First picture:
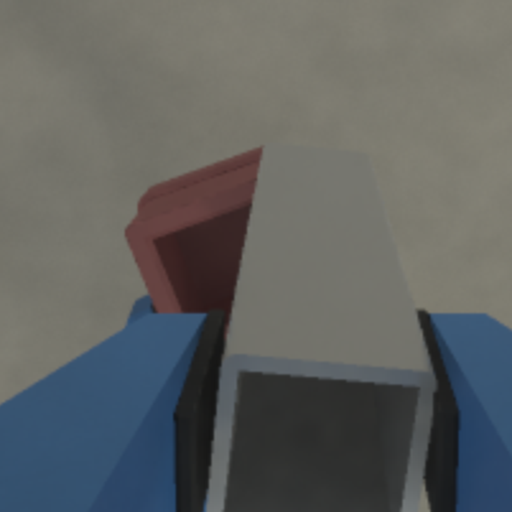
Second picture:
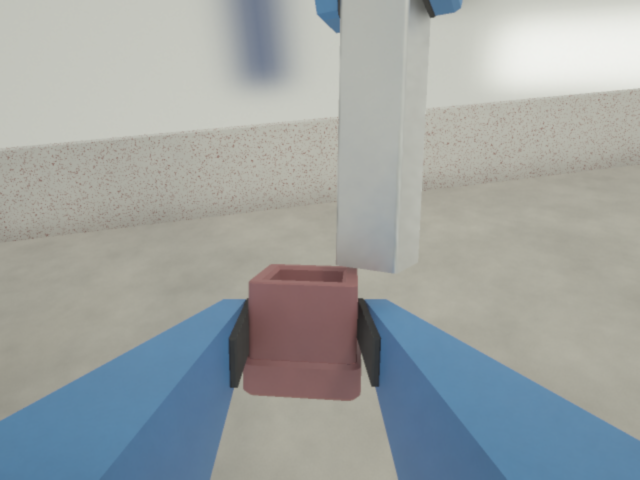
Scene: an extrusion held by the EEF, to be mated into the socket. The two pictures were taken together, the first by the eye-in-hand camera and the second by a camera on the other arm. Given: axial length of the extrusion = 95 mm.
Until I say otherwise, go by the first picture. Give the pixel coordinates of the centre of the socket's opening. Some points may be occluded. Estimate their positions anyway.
(222, 272)

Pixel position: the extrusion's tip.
(311, 199)

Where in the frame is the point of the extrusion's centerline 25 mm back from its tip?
(312, 239)

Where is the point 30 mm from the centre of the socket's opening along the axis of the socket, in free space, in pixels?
(204, 324)

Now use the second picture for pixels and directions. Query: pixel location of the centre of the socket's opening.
(308, 273)

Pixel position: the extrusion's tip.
(377, 263)

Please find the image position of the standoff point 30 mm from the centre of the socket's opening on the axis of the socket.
(309, 170)

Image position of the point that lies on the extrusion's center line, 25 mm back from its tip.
(380, 182)

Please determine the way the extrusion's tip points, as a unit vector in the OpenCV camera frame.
[-0.01, 0.99, 0.16]

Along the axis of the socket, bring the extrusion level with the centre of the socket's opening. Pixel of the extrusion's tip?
(377, 270)

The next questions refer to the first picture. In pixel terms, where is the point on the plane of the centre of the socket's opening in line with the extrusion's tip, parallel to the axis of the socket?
(311, 197)

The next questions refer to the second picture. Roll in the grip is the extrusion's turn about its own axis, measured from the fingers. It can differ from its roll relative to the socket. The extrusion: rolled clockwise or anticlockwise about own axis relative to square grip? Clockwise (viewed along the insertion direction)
clockwise

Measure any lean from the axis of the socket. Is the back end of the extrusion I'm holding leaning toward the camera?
Yes.

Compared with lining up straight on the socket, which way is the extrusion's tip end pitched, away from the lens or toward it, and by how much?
Away from the lens, 3.0°

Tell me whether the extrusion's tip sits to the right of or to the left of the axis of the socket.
right

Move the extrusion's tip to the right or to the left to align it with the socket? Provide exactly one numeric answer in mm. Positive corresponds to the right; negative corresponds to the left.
-21.0

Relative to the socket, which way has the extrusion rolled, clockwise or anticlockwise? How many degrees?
clockwise, 26.8 deg

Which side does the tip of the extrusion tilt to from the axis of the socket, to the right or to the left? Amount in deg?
right, 0.1 deg

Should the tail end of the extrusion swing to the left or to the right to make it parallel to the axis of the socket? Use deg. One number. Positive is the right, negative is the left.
0.1

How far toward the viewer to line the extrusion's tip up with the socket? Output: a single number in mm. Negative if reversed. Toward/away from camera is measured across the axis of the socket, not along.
7.3

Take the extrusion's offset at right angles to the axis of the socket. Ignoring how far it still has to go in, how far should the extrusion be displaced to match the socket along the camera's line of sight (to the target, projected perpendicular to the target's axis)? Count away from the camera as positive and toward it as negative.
-7.3 mm
